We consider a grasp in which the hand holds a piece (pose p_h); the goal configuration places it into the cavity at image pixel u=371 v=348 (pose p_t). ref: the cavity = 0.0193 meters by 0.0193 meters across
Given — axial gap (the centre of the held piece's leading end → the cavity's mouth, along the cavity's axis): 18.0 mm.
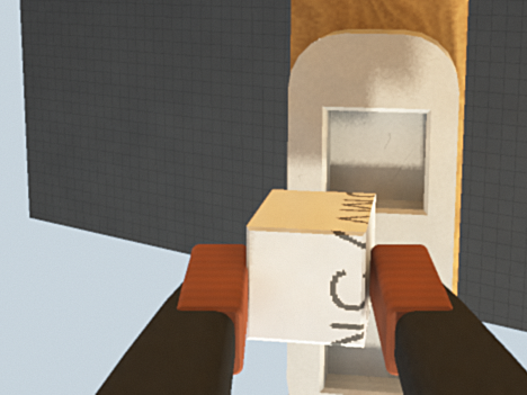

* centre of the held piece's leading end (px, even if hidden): (323, 240)
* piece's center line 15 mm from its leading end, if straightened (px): (312, 267)
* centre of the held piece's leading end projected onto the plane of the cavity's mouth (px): (333, 214)
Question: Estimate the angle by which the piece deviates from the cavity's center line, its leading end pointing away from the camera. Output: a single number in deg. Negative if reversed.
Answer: -0.1
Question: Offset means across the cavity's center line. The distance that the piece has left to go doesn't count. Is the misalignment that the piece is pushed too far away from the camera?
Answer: No
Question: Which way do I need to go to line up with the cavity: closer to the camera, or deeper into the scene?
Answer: Deeper into the scene.
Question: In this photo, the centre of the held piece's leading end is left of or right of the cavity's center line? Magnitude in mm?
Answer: 13.8 mm left
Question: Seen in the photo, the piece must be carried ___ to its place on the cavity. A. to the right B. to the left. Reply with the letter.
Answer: A
